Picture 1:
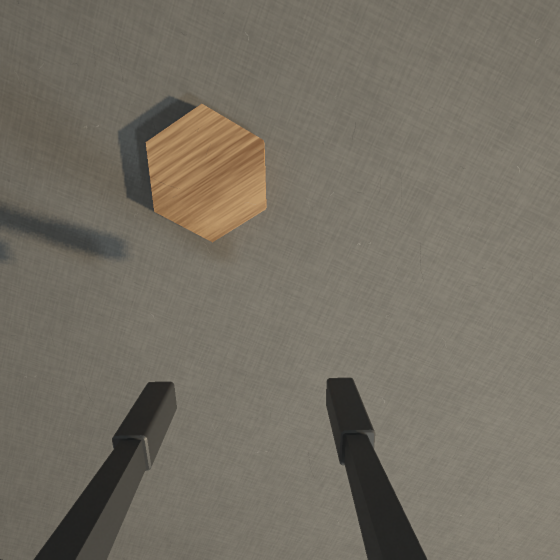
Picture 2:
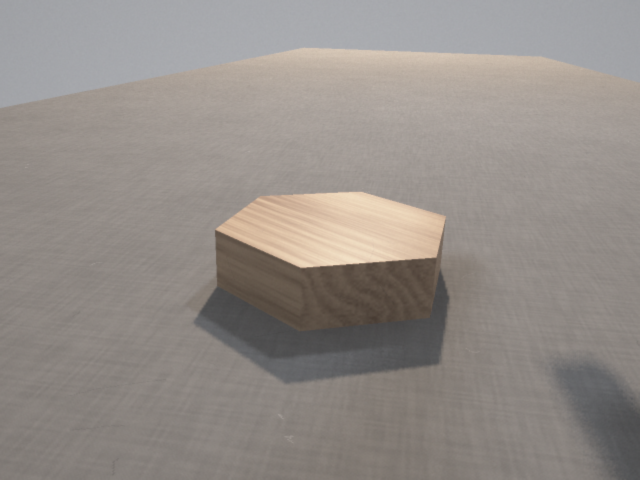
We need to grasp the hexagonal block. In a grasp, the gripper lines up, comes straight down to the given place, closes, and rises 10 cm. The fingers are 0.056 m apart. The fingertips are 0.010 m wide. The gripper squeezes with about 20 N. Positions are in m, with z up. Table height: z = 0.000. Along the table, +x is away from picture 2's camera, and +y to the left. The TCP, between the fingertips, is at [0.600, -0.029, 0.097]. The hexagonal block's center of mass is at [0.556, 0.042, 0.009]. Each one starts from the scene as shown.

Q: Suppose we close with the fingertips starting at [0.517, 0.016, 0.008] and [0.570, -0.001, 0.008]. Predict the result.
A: A finger catches its edge, and pushes it aside.

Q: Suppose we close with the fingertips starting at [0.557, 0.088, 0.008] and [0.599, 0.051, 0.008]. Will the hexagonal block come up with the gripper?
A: No.
